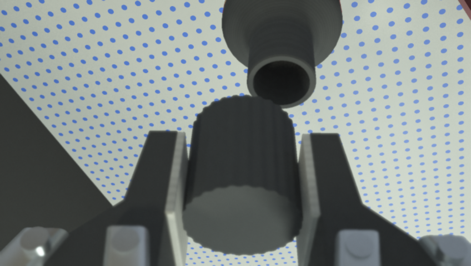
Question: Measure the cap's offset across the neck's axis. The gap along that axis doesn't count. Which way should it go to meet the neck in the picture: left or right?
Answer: Right

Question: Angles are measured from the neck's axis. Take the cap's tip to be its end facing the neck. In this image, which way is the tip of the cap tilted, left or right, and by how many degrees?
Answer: Left, 3 degrees

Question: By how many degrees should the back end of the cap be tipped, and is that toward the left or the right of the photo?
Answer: 3°, toward the left.

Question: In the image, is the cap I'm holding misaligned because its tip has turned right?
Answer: No

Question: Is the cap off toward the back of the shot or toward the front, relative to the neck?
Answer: Toward the back

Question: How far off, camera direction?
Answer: 0.6 mm too far from the camera.
